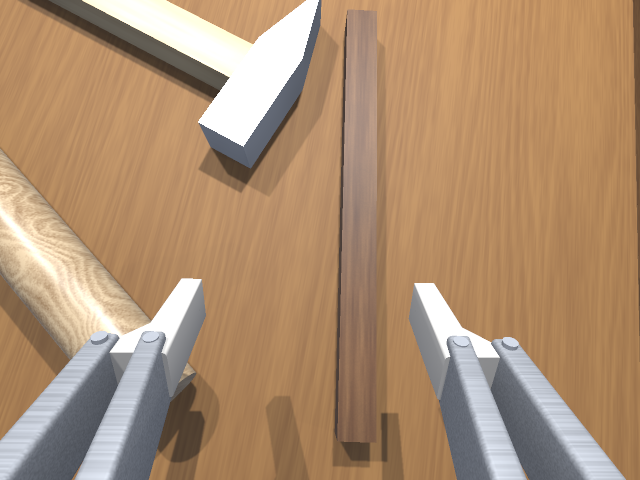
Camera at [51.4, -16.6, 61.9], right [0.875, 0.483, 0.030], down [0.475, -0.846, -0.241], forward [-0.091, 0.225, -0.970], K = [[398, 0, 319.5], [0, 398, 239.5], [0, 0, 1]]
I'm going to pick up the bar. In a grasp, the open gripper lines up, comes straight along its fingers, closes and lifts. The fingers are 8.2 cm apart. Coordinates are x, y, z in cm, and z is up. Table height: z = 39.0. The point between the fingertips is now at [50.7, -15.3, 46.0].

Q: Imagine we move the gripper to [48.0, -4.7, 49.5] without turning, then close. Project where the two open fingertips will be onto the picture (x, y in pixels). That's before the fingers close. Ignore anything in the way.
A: [275, 4] and [492, 12]

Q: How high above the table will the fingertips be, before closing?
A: 10.5 cm

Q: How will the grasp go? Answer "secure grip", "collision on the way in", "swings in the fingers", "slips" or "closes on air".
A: closes on air

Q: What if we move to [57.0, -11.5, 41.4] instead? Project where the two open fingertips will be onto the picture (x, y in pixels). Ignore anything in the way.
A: [371, 301] and [529, 304]

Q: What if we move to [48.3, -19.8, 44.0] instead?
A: [111, 369] and [304, 371]
